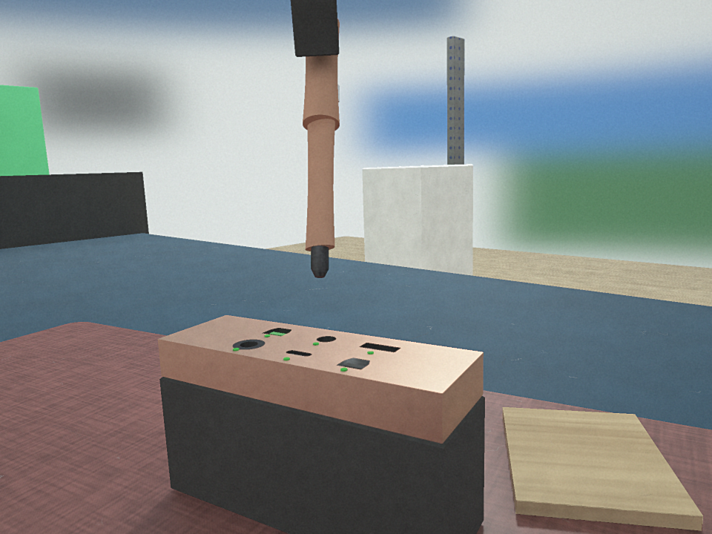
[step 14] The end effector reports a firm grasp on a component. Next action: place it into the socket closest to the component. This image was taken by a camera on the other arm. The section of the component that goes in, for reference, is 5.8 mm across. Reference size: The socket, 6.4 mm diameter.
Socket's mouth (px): [326, 339]
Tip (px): [319, 276]
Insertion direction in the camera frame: [0.03, 0.98, 0.18]
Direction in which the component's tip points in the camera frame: [0.01, 0.97, -0.26]
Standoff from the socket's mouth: 21.4 mm
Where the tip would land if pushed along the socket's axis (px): [322, 341]
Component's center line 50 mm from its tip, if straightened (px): [312, 115]
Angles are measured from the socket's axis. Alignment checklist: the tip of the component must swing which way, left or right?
right
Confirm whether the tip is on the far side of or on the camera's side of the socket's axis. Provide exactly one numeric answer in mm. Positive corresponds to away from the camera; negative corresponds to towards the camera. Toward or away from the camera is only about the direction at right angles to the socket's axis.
-2.0
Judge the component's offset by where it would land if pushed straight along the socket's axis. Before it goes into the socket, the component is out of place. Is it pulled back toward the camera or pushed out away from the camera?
Pulled back
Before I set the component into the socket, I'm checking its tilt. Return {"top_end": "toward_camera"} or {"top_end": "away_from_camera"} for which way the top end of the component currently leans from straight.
{"top_end": "away_from_camera"}
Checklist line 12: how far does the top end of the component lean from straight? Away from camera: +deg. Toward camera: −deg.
25°
